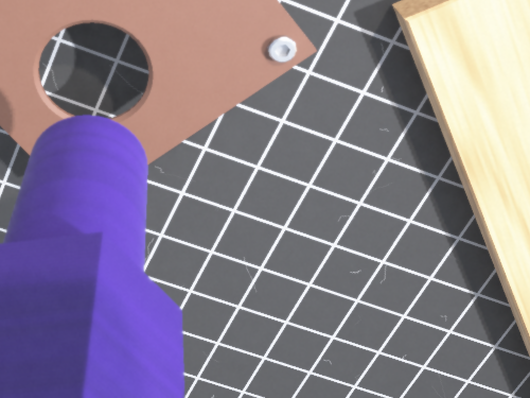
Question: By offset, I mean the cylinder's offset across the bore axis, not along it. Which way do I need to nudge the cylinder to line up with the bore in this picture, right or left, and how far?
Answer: Left, 2 mm

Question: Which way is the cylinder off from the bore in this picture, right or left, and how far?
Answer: Right, 2 mm

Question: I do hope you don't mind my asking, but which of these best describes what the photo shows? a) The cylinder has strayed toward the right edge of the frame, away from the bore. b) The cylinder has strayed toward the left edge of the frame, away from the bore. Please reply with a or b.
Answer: a

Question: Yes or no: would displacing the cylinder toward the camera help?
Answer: Yes
